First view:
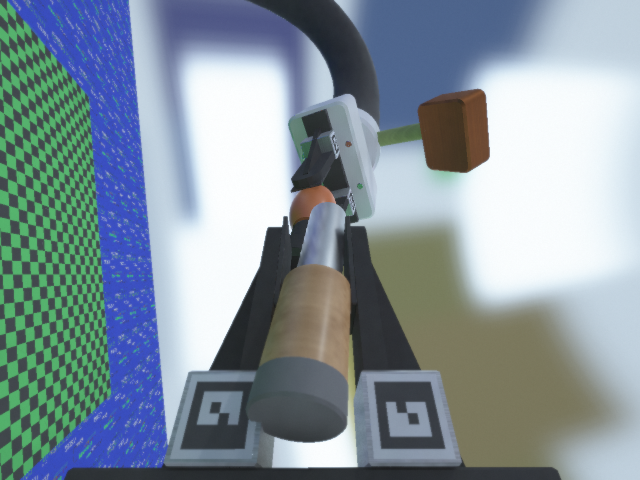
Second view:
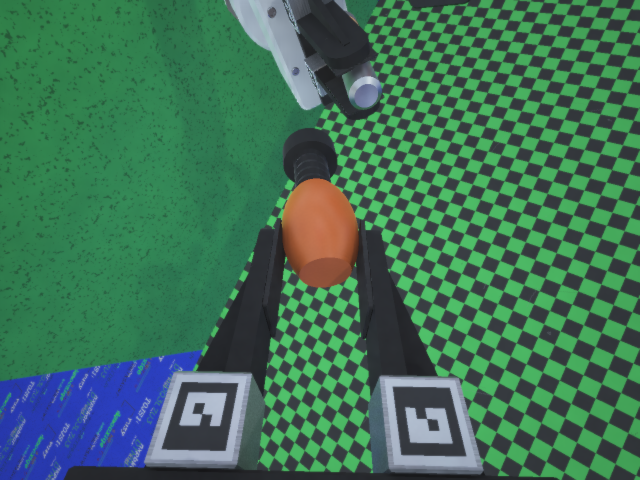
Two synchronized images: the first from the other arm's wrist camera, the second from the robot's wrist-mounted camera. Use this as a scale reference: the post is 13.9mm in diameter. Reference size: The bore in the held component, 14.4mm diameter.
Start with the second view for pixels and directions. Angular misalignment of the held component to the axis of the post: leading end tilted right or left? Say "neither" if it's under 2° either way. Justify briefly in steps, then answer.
Leading end at [308, 151]
50 mm back along its center line: [320, 232]
If it were straight, that would be at [318, 234]
The difference has a component of 1.9 px right
At about 2.79 px/mm, that's 1.9 / 2.79 = 0.7 mm
Its rear end leans asin(0.7 / 50) = 1° that way, so its leading end points left
Answer: neither
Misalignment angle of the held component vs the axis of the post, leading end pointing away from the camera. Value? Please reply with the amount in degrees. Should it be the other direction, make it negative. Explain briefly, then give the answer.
If it were straight, the held component would be seen about 35° from end-on
It's seen about 34° from end-on
Its rear end leans 35 - 34 = 1° toward the camera, so its leading end points away from the camera
Answer: 1
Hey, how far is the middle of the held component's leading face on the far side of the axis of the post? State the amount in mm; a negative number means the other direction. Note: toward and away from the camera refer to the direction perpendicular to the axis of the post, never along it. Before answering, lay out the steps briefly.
The second view: leading end at [308, 151], post at [366, 96]
The first view: leading end at [298, 267], post at [328, 215]
Let g be the gap along the axis, d the offset away from the second view's camera, and s the offset to the right in the second view
s ≈ -29.4 mm
In the second view it looks 9.9 mm out along the axis: 0.49 g + 0.85 d + 0.19 s = 9.9
In the first view it looks -25.8 mm out along the axis: 0.52 g - 0.18 d + 0.83 s = -25.8
Solving: g = 3.0 mm, d = 16.5 mm
Answer: 16.5
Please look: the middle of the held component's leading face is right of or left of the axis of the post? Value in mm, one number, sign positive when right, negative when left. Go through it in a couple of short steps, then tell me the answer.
Leading end at [308, 151], post at [366, 96]
Gap along the axis ≈ 3.1 mm
Pushed straight on, it lands at [308, 147]
Its miss has a component of 67.9 px left
Scale that way ≈ 2.31 px/mm
Offset = 67.9 / 2.31 = 29.4 mm
Answer: -29.4
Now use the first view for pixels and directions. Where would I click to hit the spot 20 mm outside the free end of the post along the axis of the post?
[332, 191]
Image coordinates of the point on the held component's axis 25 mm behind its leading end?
[306, 236]
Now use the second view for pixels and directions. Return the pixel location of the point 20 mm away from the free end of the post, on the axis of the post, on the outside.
[376, 122]
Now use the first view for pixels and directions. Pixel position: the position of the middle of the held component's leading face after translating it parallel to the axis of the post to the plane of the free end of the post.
[297, 272]
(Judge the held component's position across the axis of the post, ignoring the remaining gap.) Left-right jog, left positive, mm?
-7.8 mm
